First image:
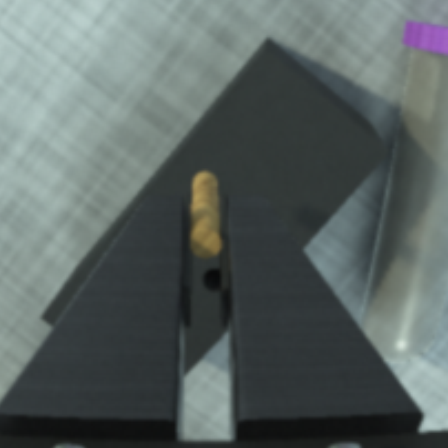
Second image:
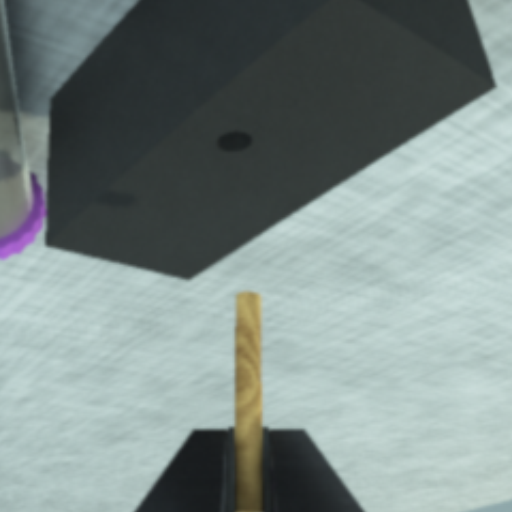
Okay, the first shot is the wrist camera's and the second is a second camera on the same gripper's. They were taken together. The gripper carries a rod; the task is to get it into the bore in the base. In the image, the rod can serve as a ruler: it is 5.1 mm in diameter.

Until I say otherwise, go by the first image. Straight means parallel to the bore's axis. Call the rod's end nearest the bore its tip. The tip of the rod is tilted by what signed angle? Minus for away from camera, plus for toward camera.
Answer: -2°

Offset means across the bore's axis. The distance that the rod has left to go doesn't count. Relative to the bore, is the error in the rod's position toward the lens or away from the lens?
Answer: Toward the lens

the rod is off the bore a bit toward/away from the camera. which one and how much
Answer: toward, 27.5 mm

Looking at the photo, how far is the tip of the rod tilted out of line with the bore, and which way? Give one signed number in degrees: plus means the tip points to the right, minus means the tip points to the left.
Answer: -5°

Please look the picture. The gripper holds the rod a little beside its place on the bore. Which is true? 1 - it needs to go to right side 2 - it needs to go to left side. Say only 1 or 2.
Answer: 1

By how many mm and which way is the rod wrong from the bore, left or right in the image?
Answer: 8.0 mm left
